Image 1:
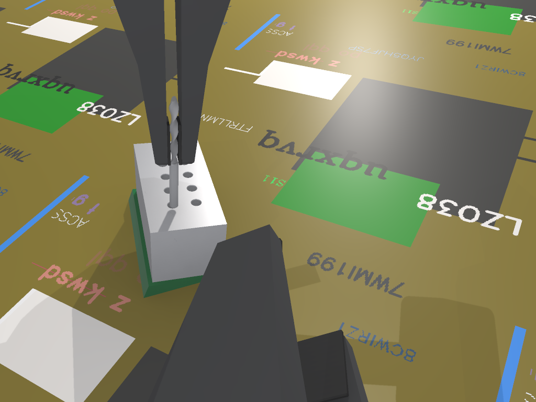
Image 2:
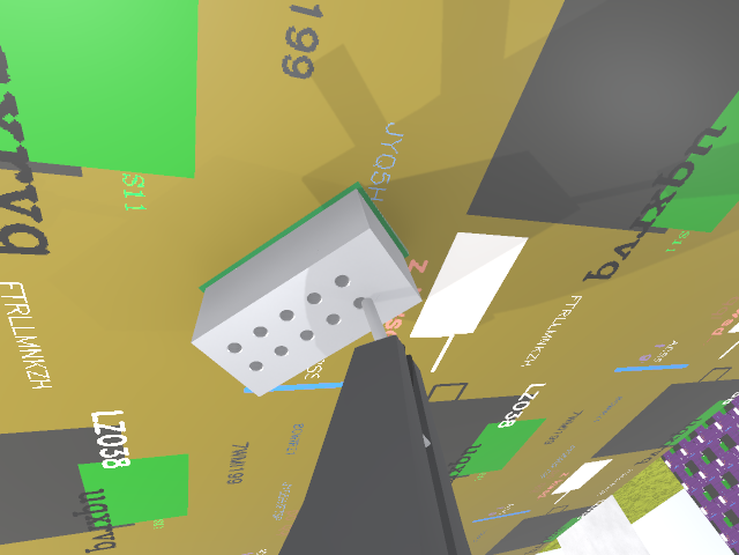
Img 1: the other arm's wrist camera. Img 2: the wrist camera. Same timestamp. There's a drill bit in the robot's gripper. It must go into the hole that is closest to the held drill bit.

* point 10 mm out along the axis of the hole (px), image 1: (172, 187)
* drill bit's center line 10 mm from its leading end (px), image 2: (374, 320)
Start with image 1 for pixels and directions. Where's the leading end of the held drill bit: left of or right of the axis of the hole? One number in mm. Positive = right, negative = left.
0.5
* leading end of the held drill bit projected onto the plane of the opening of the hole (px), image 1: (173, 208)
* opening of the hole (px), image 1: (172, 204)
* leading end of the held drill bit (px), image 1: (173, 205)
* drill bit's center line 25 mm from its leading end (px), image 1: (173, 162)
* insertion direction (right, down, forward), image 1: [-0.11, 0.77, 0.63]
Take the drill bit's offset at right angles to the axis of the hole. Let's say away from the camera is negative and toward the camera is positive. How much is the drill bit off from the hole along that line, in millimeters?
+2.3 mm
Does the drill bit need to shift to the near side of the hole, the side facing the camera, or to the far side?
far
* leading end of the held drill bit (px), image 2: (366, 302)
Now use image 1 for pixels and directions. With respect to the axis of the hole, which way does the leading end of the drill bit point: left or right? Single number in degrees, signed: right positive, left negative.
0
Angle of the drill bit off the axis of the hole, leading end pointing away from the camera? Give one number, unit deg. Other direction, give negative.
4
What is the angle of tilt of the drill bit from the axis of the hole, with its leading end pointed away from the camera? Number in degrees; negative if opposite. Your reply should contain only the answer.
4
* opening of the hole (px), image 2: (360, 303)
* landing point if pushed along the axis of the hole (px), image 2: (366, 299)
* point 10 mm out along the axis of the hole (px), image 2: (365, 322)
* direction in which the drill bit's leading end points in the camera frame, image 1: [-0.12, 0.72, 0.68]
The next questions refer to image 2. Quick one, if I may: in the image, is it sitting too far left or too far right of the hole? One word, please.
right
